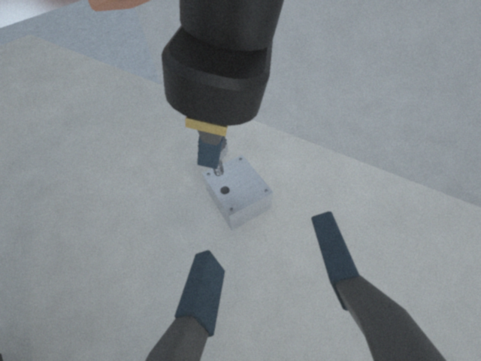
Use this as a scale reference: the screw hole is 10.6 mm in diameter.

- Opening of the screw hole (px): x=224, y=190
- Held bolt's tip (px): x=219, y=172
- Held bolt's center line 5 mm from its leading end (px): x=218, y=169
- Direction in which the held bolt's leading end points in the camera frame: [0.04, 0.50, 0.86]
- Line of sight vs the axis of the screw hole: 34°
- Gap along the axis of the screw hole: 29.1 mm
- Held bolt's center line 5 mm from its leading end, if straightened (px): x=218, y=169
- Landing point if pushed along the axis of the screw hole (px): x=221, y=189
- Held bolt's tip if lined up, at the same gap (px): x=222, y=173
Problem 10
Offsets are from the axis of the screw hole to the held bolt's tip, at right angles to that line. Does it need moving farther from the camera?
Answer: No.
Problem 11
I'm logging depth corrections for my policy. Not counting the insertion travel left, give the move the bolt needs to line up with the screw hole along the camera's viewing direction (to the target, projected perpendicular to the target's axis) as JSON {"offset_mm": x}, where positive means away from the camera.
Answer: {"offset_mm": -2.2}
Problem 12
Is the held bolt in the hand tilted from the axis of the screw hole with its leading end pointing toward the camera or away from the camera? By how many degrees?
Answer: Hard to tell from this view: somewhere between 22° toward and 11° away. A closer look or another angle would help.
